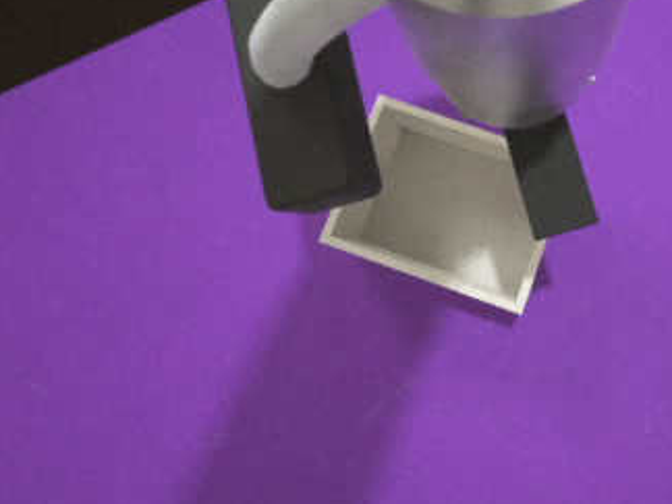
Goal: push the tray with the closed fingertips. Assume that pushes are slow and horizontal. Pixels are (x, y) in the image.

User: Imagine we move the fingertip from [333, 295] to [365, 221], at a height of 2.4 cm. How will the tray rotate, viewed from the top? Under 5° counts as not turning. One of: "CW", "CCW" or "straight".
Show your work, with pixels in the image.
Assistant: In the image, it goes mostly up.
The center of mass is at [455, 206].
The push's line passes left of the center of mass.
Pushing up, left of the center of mass, turns it clockwise.
Answer: CW
